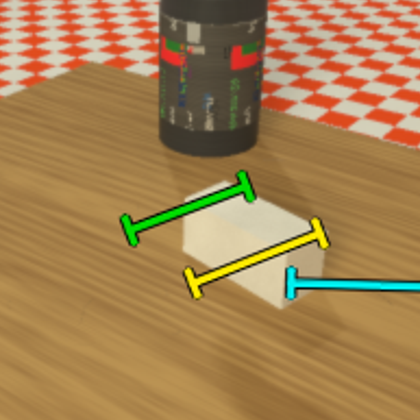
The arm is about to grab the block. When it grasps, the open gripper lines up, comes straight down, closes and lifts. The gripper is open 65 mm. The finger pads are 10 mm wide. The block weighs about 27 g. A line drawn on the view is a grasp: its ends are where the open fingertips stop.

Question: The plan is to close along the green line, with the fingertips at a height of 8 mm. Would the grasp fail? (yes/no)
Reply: yes
